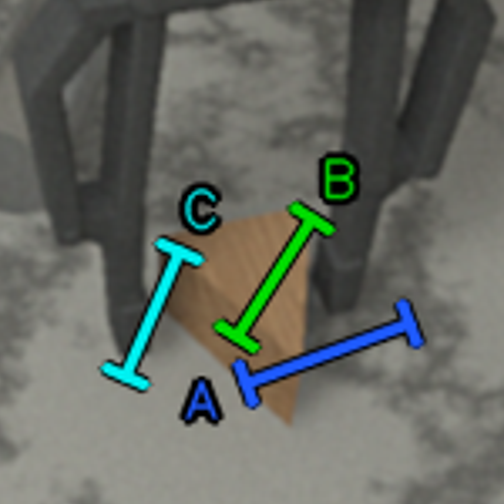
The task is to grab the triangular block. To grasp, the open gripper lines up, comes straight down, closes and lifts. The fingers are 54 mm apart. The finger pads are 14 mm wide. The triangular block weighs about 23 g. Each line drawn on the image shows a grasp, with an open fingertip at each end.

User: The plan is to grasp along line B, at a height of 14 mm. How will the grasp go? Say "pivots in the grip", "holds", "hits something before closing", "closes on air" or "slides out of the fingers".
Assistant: hits something before closing
